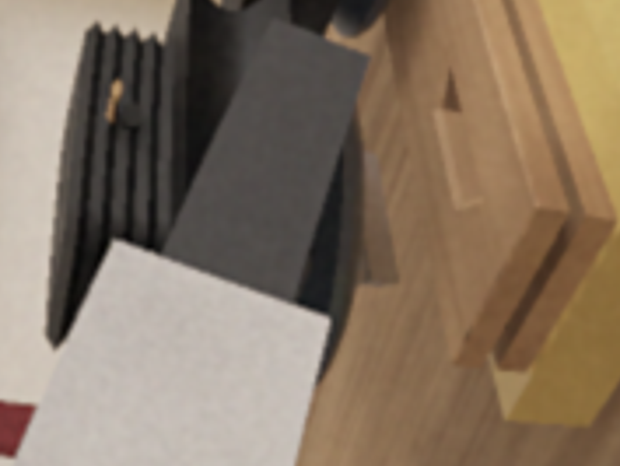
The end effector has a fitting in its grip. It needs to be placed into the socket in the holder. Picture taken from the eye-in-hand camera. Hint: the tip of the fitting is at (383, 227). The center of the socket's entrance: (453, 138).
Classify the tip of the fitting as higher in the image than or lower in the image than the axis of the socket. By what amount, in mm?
14 mm lower
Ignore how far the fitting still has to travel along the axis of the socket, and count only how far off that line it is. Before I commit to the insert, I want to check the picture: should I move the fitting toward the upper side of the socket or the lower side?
Move it toward the upper side in the picture.
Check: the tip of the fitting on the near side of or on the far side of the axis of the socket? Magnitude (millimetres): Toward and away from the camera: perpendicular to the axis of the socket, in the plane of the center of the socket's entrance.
12 mm to the far side
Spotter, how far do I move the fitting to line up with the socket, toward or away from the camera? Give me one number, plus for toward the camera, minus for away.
+12 mm
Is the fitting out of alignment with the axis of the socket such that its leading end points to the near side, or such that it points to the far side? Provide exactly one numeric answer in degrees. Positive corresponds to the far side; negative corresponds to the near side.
+1
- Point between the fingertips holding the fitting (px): (270, 181)
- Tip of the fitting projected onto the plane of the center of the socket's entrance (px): (409, 231)
